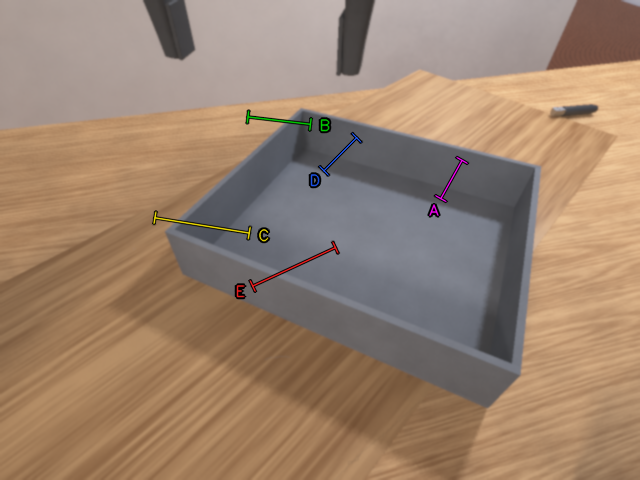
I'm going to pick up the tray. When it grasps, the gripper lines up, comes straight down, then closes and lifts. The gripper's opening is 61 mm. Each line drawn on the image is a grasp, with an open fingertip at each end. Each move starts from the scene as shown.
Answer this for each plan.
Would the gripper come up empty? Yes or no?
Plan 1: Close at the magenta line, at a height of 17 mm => No
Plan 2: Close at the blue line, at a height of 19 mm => No
